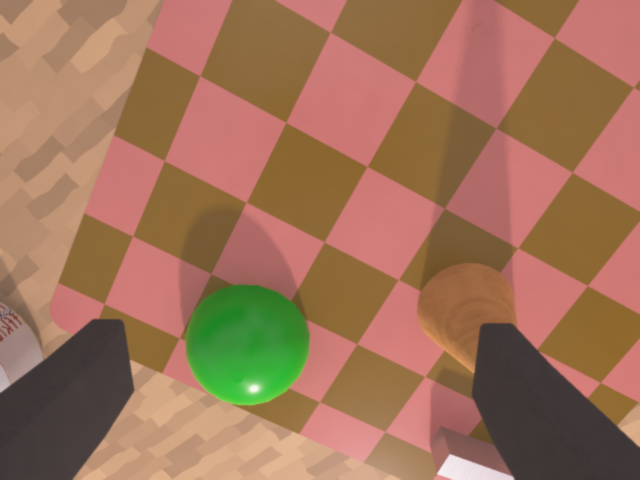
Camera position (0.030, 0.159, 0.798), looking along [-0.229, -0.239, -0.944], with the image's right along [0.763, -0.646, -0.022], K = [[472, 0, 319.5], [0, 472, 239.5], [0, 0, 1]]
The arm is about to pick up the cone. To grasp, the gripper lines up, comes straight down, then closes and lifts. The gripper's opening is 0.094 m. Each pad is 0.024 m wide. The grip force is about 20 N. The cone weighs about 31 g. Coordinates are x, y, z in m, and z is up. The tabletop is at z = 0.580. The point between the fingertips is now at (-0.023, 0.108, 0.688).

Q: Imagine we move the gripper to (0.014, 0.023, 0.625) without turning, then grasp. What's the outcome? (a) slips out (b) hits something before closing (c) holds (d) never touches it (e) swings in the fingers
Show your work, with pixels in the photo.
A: Open fingertips: (395, 359) and (620, 362)
Their height above the table: 0.045 m
Way in: clear.
The fingers overlap it by 0.025 m from their tips.
Width at the pads: 0.021 m
Once gripped, the pads press on it about 15° from head-on.
Weight: about 31 g
Center of mass: (477, 327), 0.000 m horizontally from the middle of where it's gripped
The pads can hold that.
Answer: c
